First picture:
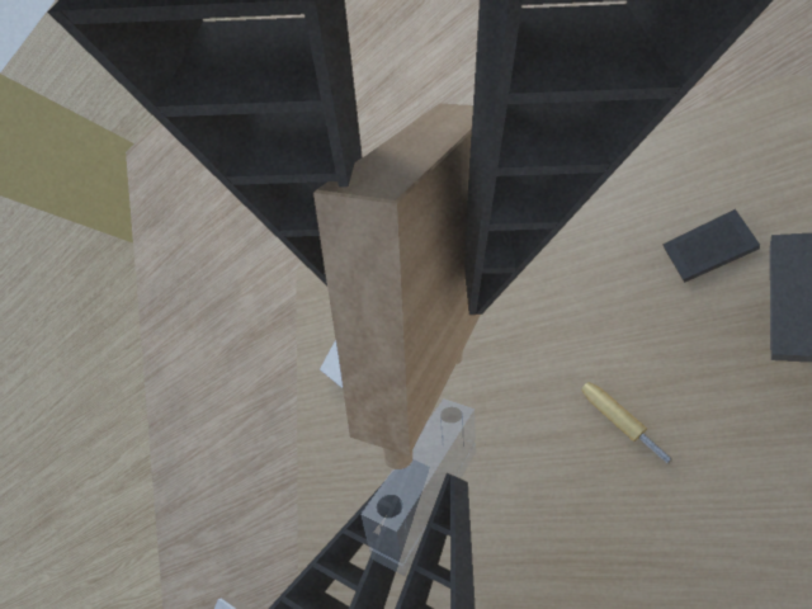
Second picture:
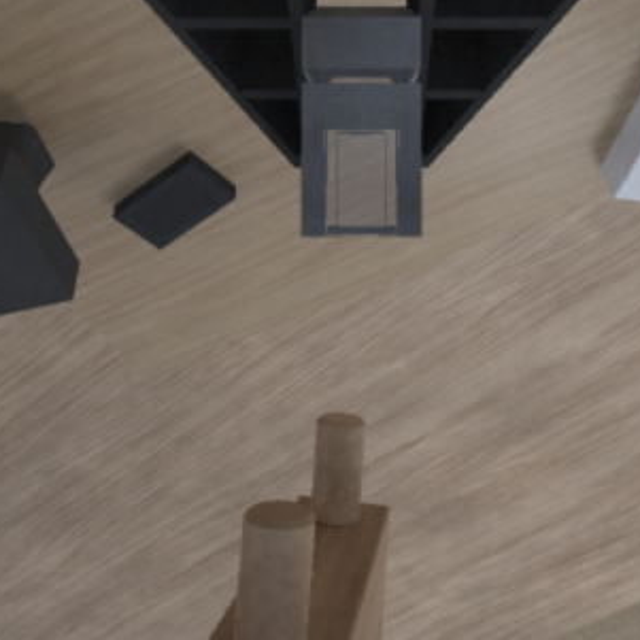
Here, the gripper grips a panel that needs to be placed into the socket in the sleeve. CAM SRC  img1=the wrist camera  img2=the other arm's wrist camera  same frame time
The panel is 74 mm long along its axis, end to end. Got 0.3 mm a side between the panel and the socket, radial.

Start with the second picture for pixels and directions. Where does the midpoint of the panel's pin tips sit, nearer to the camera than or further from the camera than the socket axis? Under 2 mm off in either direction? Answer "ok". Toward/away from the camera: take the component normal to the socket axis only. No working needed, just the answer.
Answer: Nearer
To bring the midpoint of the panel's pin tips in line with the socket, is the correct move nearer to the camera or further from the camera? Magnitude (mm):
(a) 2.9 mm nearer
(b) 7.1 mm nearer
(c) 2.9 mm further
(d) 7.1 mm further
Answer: c
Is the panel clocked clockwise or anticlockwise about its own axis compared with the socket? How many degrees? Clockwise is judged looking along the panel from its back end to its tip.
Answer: 8° anticlockwise
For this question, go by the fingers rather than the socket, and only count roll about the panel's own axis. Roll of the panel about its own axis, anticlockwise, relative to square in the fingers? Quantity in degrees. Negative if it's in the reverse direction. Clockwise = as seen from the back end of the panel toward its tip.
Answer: -22
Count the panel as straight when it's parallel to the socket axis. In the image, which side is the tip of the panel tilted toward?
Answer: Right
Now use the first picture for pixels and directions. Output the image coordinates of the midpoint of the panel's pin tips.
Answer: (427, 403)
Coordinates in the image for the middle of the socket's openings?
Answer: (423, 456)
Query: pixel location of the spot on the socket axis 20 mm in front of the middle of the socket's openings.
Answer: (418, 411)
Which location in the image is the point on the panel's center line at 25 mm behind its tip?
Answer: (426, 333)
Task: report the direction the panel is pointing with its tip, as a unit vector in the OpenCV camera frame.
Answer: [0.04, 0.82, 0.57]
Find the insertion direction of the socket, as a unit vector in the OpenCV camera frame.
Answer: [0.10, 0.84, 0.53]
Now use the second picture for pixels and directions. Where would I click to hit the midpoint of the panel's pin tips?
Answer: (316, 455)
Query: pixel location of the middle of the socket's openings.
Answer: (361, 230)
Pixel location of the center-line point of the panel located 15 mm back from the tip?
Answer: (307, 580)
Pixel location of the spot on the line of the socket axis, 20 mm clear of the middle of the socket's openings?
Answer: (361, 385)
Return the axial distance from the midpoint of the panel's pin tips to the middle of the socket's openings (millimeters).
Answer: 27.8
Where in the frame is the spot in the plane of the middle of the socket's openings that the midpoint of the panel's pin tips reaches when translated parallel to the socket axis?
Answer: (317, 230)
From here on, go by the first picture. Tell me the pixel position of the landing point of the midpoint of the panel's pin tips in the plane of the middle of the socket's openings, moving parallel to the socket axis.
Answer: (434, 469)
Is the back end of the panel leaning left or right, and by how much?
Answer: Right, 3°
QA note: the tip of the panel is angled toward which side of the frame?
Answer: Left
